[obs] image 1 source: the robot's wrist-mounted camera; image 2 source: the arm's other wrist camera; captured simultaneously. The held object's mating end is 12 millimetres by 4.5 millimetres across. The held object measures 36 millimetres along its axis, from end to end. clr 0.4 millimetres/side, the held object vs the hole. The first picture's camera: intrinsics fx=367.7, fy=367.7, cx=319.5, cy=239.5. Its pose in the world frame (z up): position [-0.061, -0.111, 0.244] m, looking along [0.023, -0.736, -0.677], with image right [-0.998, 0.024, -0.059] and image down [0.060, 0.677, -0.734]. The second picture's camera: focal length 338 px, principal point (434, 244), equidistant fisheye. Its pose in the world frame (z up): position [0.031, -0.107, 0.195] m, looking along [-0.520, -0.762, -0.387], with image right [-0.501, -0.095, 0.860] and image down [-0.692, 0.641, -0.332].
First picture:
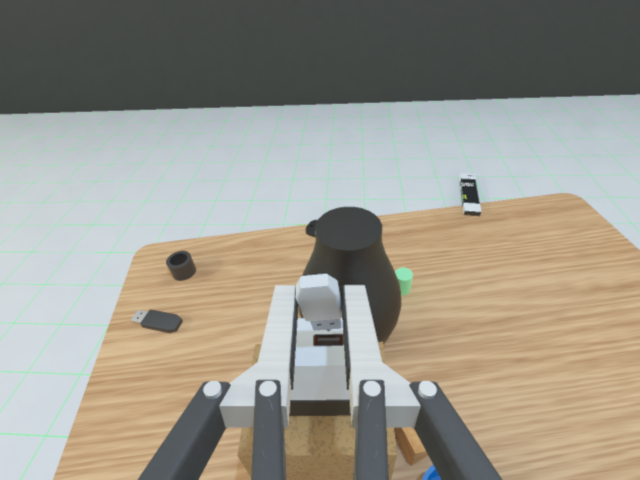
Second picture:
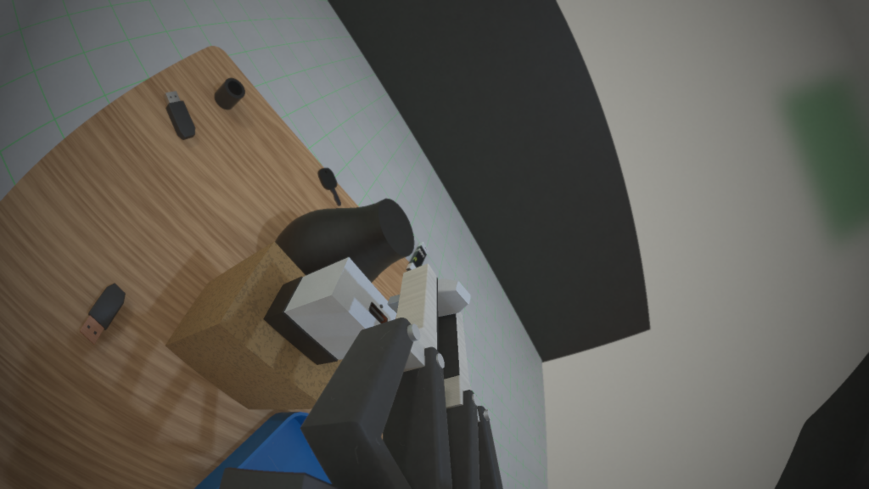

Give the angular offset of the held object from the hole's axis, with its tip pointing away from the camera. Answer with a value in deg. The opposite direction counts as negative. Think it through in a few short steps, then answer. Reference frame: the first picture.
Tip at (327, 324)
30 mm back along its center line: (316, 289)
If it were straight, that would be at (323, 277)
The difference has a component of 10.5 px towards the camera
At about 2.11 px/mm, that's 10.5 / 2.11 = 5.0 mm
Its tail end leans asin(5.0 / 30) = 10° that way, so its tip points away from the camera
Final answer: 10
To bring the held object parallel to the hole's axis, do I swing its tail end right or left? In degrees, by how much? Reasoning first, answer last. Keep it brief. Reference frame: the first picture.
Tip at (327, 324)
30 mm back along its center line: (316, 289)
If it were straight, that would be at (323, 277)
The difference has a component of 7.7 px left
At about 2.76 px/mm, that's 7.7 / 2.76 = 2.8 mm
Its tail end leans asin(2.8 / 30) = 5° that way, so its tip points right
Final answer: Right, 5°
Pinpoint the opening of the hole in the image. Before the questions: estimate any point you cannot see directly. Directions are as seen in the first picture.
(328, 340)
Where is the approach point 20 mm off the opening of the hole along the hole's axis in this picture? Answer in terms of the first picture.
(326, 312)
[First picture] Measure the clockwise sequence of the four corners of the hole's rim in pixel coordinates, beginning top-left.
(314, 335), (342, 334), (343, 345), (313, 345)
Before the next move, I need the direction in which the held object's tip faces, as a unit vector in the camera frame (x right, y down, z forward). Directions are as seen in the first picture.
[0.14, 0.60, 0.79]
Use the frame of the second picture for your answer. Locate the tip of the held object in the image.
(396, 308)
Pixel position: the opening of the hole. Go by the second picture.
(378, 315)
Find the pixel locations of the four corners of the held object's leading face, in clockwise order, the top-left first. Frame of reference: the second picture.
(389, 296), (406, 312), (403, 319), (386, 304)
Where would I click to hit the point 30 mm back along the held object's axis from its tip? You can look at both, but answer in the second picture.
(450, 295)
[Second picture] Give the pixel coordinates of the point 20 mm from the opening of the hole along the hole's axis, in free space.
(414, 304)
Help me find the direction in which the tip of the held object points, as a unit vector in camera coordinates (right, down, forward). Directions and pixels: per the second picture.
[-0.78, 0.28, 0.55]
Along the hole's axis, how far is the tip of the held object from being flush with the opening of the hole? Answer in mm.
10.4 mm
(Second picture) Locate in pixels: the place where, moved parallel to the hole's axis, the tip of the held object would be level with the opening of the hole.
(378, 313)
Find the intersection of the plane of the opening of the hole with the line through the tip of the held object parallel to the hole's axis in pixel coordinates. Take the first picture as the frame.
(328, 338)
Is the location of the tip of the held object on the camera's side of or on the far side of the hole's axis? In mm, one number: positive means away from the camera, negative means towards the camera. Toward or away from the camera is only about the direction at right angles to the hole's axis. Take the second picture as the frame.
0.5
